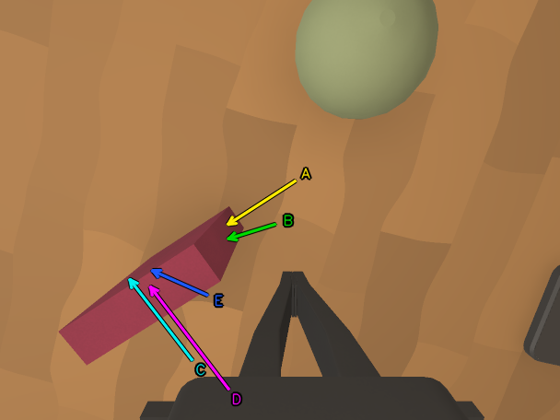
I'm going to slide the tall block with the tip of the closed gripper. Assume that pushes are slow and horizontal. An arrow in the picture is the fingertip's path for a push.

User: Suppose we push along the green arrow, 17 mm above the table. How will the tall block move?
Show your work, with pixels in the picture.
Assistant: The push goes from (275, 224) to (228, 238).
In the picture, it goes mostly left.
The center of mass is at (175, 265). Projected to the push's height, it's at (189, 250).
The push's line passes through the center of mass.
Pushing left, through the center of mass, slides it with almost no turn.
Answer: It slides along with almost no turn.
